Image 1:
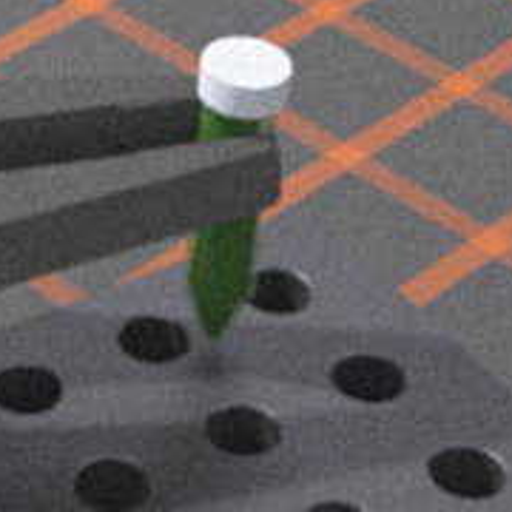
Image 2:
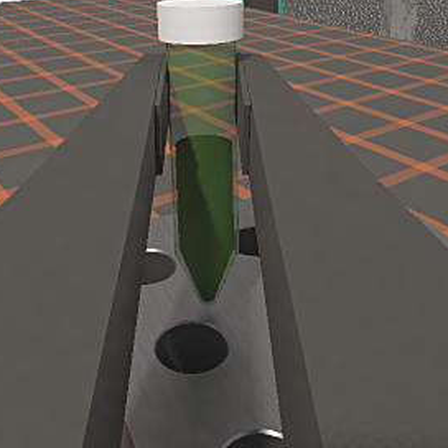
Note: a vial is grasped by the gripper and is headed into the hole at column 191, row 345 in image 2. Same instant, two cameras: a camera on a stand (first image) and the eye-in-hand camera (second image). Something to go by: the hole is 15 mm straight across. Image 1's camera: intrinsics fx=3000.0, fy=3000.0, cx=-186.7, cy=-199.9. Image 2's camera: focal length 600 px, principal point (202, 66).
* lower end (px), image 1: (212, 336)
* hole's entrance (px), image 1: (153, 338)
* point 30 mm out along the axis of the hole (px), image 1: (161, 224)
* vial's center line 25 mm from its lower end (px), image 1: (224, 239)
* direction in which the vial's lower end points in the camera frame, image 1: [-0.03, 0.88, 0.48]
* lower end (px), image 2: (207, 301)
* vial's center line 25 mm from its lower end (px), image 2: (205, 198)
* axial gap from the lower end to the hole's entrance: 2.3 mm
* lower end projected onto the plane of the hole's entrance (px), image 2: (207, 310)
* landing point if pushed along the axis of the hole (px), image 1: (211, 345)

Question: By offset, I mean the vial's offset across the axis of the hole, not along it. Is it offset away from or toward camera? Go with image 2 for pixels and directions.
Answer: Away

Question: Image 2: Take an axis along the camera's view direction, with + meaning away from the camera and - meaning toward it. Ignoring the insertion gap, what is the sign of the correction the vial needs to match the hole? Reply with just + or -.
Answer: -

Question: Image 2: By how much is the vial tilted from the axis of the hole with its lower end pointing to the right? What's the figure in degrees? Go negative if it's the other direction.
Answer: +1

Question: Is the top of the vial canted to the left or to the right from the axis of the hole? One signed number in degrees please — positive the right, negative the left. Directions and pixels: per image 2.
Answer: -1

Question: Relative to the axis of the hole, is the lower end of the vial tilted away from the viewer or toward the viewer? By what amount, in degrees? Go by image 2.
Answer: 3 deg toward

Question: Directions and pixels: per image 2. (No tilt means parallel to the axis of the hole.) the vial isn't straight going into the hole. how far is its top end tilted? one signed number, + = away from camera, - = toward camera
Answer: +3°

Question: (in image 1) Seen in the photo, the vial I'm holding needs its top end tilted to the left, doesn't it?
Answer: Yes

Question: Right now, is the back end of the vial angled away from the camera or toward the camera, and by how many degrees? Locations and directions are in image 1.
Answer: Away from the camera, 2 degrees

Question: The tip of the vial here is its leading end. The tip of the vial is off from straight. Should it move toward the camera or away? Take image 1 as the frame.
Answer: away
